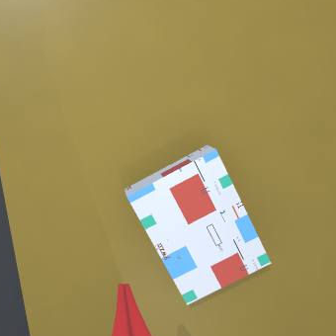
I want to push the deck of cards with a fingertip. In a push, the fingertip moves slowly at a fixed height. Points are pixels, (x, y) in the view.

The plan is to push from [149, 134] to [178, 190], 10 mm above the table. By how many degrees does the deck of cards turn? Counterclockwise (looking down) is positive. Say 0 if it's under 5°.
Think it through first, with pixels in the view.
In the view, it goes mostly down.
The center of mass is at [197, 225].
The push's line passes through the center of mass.
Pushing down, through the center of mass, slides it with almost no turn.
Answer: 0
